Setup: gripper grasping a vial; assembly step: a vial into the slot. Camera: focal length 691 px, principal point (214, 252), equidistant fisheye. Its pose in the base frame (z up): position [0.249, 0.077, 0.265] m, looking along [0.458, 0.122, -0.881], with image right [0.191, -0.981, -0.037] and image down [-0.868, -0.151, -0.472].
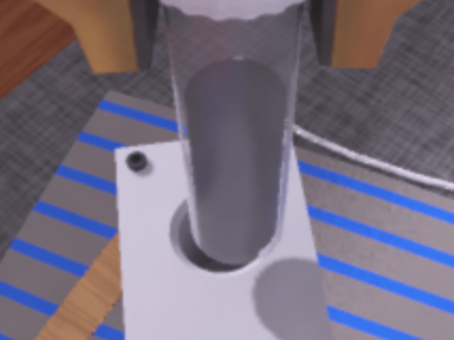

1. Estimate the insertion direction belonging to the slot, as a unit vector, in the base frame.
[0.00, 0.00, -1.00]
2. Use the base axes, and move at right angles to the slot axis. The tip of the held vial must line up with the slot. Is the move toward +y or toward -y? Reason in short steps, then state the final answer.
Move to the right ≈ -3.9 mm, along [0.21, -0.98, 0.00]
Move away from the viewer ≈ 5.0 mm, along [0.98, 0.21, 0.00]
y: -3.9 × -0.98 + 5.0 × 0.21 = 4.9 mm
Answer: +y
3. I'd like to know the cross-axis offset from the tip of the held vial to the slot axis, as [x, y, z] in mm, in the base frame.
[4.0, 4.8, 0.0]
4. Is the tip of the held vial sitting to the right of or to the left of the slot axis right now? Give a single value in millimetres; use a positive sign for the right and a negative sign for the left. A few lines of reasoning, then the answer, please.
Tip at (237, 225), slot at (221, 229)
Gap along the axis ≈ 10.1 mm
Pushed straight in, it lands at (237, 247)
Its miss has a component of 15.9 px to the right
Scale that way ≈ 4.13 px/mm
Offset = 15.9 / 4.13 = 3.8 mm
Answer: 3.8
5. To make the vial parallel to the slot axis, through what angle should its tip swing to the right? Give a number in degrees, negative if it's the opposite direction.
0
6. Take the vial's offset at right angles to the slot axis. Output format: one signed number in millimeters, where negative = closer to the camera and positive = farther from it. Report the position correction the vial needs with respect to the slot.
5.0
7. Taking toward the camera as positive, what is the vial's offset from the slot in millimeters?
5.0 mm
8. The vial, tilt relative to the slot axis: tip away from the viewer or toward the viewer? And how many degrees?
0°
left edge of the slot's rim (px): (177, 231)
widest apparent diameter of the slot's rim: 88 px
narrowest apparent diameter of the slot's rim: 76 px
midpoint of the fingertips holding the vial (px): (234, 32)
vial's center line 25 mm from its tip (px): (236, 161)
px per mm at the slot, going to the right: 4.1
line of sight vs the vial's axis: 30°
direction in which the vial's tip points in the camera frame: [0.04, 0.47, 0.88]
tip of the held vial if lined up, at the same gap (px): (220, 207)
